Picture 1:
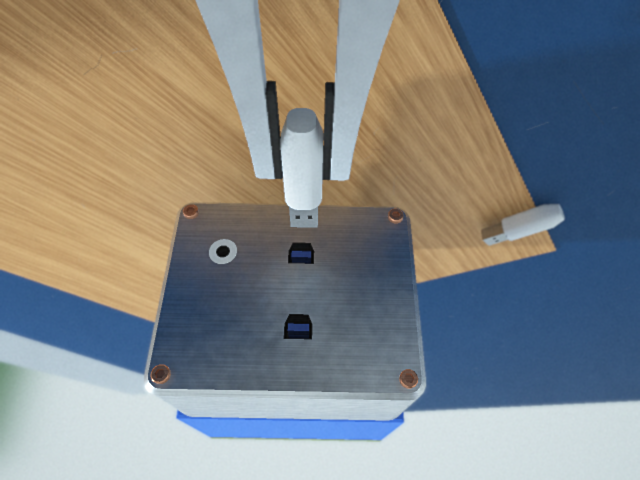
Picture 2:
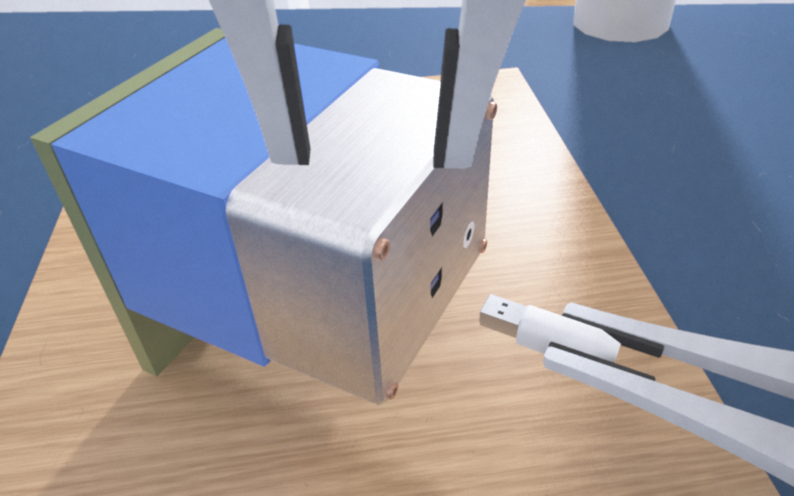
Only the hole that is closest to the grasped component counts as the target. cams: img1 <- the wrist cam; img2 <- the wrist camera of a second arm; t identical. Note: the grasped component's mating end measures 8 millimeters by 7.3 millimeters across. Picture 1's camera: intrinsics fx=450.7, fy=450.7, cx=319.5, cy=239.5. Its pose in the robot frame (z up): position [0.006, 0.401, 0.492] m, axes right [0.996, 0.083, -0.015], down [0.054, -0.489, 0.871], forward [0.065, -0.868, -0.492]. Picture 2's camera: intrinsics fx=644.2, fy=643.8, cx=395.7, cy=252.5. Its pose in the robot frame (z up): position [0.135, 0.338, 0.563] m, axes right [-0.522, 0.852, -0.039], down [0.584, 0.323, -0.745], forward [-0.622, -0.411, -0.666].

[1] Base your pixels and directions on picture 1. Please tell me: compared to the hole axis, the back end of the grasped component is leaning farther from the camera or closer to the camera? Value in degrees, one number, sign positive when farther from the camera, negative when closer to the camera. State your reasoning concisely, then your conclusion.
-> If it were straight, the grasped component would be seen about 32° from end-on
It's seen about 34° from end-on
Its back end leans 34 - 32 = 2° farther from the camera, so its tip points closer to the camera
Answer: 2
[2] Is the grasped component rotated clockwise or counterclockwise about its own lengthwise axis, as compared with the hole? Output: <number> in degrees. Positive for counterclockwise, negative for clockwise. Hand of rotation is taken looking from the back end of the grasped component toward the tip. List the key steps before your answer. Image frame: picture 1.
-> Across its tip, its midline runs from (291, 217) to (317, 217)
Matched to the hole, that would run from (291, 217) to (317, 217)
So it's rolled about 0°
Answer: 0
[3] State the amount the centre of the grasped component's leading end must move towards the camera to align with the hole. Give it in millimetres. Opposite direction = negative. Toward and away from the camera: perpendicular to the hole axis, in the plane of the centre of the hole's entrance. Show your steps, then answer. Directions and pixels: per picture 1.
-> Picture 1: tip at (304, 217), hole at (301, 253)
Picture 2: tip at (483, 310), hole at (436, 283)
Let g be the gap along the axis, d the offset away from picture 1's camera, and s the offset to the right in picture 1
s ≈ 1.4 mm
In picture 1 it looks 10.6 mm out along the axis: 0.47 g + 0.88 d - 0.01 s = 10.6
In picture 2 it looks 16.1 mm out along the axis: 0.95 g + 0.23 d - 0.19 s = 16.1
Solving: g = 16.4 mm, d = 3.3 mm
Answer: 3.3
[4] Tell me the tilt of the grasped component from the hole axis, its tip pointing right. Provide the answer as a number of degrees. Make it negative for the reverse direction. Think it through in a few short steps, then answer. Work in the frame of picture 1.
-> Tip at (304, 217)
30 mm back along its center line: (302, 149)
If it were straight, that would be at (302, 151)
The difference has a component of 0.4 px left
At about 4.11 px/mm, that's 0.4 / 4.11 = 0.1 mm
Its back end leans asin(0.1 / 30) = 0° that way
Answer: 0
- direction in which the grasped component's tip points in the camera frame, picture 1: [-0.01, 0.51, 0.86]
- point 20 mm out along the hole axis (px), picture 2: (497, 303)
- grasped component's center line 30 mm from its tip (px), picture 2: (582, 345)
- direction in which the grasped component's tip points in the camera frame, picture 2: [-0.89, -0.30, 0.35]
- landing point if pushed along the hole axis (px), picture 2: (434, 294)
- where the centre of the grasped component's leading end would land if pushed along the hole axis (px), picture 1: (305, 243)
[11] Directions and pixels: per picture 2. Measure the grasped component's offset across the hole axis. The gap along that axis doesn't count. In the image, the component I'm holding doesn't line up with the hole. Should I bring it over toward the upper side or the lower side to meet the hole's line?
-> upper
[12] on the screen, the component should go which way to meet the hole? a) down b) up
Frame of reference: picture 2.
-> b
